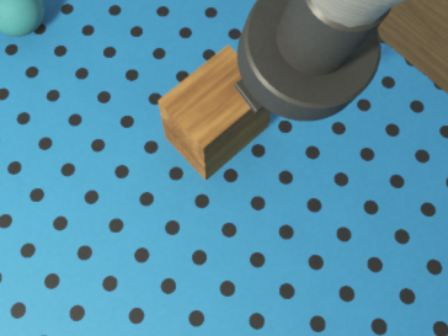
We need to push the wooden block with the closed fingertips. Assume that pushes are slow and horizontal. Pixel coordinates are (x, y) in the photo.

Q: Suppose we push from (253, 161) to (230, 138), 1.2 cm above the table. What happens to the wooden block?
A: It slides along with almost no turn.
